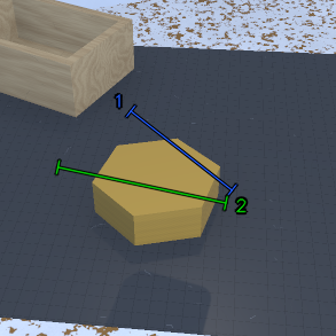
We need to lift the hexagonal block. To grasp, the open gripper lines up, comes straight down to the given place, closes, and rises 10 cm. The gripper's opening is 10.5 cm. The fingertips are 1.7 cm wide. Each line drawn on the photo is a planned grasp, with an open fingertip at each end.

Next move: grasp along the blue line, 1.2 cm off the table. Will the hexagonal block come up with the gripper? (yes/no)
no
